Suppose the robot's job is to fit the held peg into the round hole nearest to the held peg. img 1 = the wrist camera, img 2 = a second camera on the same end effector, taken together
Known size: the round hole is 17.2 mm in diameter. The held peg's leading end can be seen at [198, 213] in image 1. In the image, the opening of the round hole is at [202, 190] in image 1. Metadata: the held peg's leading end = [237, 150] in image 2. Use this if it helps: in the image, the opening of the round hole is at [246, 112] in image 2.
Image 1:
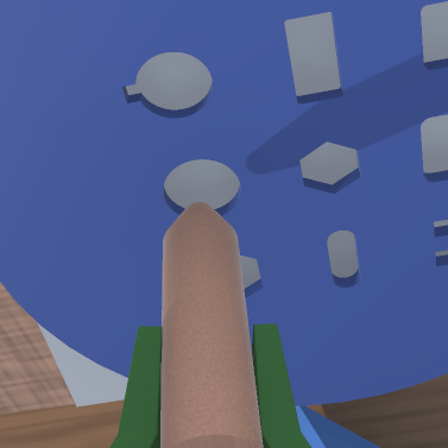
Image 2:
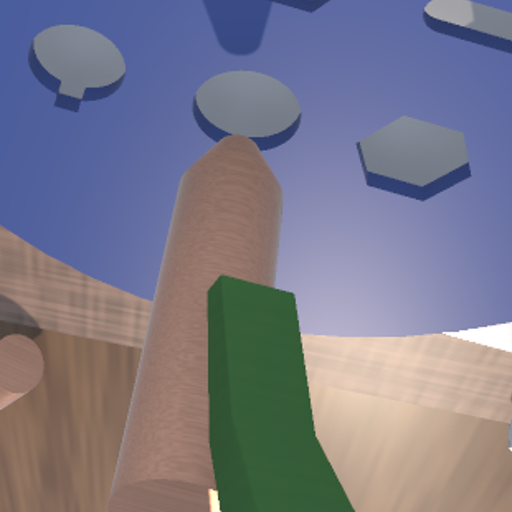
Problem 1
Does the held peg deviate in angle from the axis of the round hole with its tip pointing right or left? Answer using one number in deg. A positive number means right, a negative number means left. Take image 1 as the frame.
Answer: -1
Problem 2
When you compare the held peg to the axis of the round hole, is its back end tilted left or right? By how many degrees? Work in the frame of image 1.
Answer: Right, 1°
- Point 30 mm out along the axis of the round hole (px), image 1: [204, 295]
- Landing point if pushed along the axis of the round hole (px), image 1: [198, 190]
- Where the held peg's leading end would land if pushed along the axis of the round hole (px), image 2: [243, 115]
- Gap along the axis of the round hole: 7.7 mm
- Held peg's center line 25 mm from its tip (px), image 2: [216, 285]
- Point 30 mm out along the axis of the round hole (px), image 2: [222, 269]
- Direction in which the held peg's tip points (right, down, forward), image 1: [-0.05, -0.49, 0.87]
